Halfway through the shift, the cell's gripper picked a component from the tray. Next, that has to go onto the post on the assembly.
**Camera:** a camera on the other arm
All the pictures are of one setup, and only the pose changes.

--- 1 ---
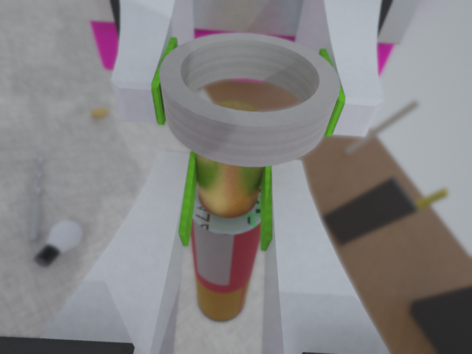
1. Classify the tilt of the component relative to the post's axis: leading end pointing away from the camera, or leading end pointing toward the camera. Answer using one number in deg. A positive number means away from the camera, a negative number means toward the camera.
0
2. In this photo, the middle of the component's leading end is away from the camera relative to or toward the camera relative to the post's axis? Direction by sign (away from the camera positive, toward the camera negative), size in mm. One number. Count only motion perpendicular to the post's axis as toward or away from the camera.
0.1
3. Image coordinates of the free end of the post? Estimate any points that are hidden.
(233, 117)
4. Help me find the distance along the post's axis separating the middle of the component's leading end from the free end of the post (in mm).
1.9 mm

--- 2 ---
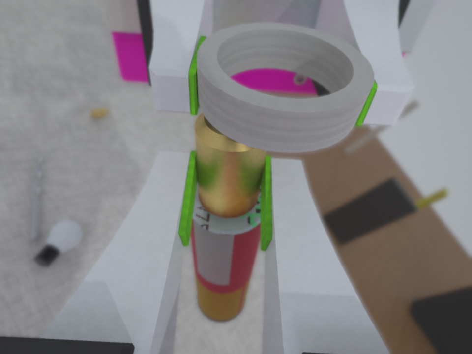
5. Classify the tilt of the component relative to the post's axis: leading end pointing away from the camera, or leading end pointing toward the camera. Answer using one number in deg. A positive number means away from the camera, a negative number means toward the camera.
1
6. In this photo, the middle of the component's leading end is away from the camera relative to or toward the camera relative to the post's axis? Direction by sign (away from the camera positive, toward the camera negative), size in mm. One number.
3.5
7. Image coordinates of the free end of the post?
(233, 117)
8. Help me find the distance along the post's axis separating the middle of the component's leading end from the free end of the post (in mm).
3.2 mm

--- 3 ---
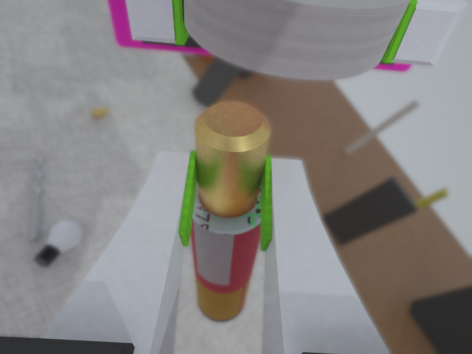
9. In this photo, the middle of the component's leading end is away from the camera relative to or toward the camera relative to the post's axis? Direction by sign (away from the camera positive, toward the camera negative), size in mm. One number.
1.4
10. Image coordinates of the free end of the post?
(233, 117)
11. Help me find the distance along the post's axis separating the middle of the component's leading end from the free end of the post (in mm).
17.3 mm

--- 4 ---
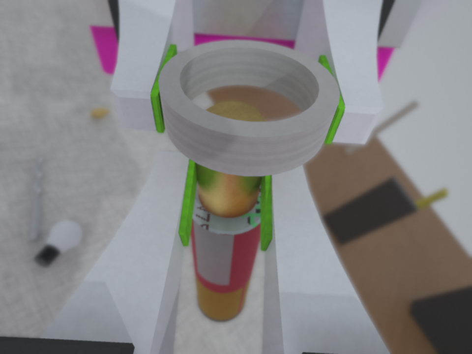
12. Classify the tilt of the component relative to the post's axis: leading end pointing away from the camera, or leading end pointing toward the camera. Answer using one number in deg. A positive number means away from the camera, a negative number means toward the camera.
0
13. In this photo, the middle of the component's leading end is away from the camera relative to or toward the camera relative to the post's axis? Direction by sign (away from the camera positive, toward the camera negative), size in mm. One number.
-1.1
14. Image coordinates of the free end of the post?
(233, 117)
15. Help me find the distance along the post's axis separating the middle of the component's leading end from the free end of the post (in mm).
1.0 mm

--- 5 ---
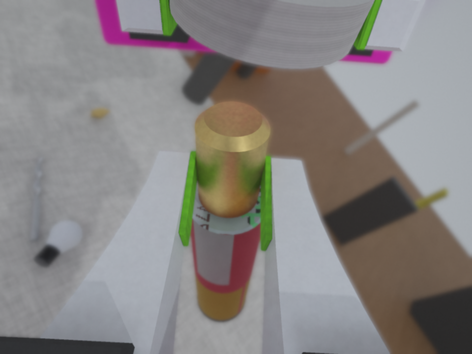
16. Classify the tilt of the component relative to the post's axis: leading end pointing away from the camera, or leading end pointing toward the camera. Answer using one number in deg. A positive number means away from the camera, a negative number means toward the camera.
3
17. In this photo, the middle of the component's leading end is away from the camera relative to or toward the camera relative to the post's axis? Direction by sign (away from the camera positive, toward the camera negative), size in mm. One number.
5.8
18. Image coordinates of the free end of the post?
(233, 117)
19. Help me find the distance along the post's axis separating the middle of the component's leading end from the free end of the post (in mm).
17.1 mm

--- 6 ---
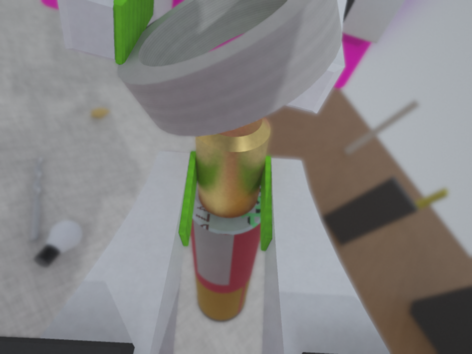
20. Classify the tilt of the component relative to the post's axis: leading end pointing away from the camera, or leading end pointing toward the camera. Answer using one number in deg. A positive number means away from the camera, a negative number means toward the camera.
0
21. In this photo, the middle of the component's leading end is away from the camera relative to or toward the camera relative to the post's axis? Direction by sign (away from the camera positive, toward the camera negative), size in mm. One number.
-4.8
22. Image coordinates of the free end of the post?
(233, 117)
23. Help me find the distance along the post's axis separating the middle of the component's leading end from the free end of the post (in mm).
13.3 mm

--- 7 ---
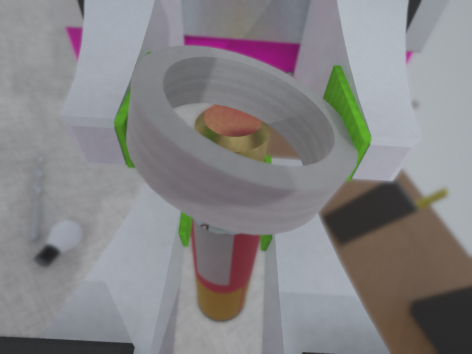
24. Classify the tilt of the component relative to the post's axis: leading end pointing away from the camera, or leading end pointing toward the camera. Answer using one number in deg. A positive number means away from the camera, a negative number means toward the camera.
-5
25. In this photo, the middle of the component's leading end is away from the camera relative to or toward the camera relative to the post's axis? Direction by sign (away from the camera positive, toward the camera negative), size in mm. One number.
-14.9
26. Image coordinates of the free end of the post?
(233, 117)
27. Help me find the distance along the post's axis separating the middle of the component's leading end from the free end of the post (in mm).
5.2 mm

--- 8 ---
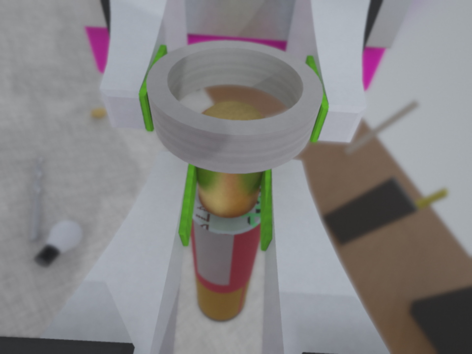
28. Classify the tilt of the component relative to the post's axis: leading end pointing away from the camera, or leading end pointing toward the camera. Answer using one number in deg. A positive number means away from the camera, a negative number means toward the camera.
0
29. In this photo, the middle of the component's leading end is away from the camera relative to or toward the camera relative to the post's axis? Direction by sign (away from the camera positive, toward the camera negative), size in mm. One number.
0.0
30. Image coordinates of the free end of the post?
(233, 117)
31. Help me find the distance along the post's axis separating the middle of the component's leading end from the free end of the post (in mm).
0.1 mm
